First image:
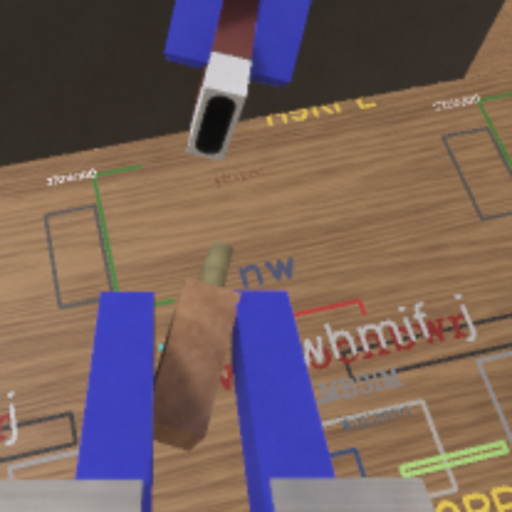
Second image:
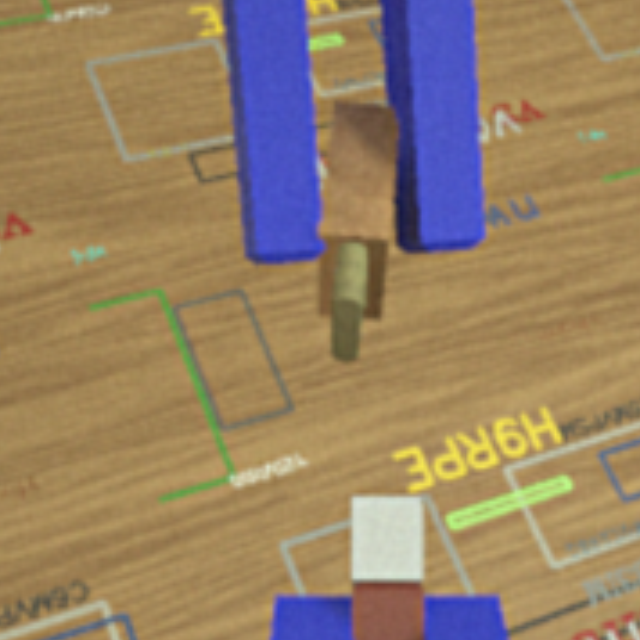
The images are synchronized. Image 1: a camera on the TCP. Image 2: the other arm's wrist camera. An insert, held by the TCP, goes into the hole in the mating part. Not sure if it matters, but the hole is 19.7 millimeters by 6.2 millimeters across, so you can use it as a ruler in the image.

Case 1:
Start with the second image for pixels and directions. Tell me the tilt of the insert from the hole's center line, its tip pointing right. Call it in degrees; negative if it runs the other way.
-5.0

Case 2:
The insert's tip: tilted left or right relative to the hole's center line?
left

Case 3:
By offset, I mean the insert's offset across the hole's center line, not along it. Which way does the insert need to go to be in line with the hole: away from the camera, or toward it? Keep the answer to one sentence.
It needs to go toward the camera.

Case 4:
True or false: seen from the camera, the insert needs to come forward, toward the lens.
True

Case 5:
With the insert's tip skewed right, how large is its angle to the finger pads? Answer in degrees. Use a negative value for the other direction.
-15.9

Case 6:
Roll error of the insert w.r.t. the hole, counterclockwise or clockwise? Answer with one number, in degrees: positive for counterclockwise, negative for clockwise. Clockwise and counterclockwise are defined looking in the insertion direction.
0.9

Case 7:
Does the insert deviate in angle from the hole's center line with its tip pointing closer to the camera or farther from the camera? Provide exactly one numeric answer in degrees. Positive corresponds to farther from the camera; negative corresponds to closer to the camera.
-9.4

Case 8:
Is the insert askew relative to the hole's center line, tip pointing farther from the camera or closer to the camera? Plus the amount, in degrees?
closer, 9.4 degrees

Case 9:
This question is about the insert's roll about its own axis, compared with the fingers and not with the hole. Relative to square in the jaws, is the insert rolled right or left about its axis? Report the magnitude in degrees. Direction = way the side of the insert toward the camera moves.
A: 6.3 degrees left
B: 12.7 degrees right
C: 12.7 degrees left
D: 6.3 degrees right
A

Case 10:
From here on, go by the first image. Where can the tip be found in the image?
[217, 258]

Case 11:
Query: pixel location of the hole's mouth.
[214, 126]

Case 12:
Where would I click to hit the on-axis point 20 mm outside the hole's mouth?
[202, 199]

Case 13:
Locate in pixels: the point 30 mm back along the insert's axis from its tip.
[177, 404]

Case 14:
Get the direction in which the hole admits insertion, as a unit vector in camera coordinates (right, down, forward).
[0.16, -0.81, 0.56]

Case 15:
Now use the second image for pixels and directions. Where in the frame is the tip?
[345, 331]

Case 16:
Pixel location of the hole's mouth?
[384, 518]

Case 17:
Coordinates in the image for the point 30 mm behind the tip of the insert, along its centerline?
[362, 178]

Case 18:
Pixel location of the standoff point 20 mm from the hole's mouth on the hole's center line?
[382, 383]

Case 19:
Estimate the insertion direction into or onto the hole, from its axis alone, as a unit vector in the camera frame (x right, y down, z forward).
[0.00, 0.95, -0.30]

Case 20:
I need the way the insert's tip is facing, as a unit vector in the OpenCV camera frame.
[-0.09, 0.89, -0.45]

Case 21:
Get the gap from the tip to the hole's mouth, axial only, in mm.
30.1 mm

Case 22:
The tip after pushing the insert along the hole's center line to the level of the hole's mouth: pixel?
[345, 526]

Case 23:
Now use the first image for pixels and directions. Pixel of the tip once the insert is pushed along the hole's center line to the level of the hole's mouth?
[233, 144]

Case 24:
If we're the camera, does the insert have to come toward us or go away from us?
toward us

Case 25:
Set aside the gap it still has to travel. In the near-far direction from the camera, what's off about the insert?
It's too far from the camera.

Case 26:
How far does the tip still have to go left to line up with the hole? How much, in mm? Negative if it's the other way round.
4.8
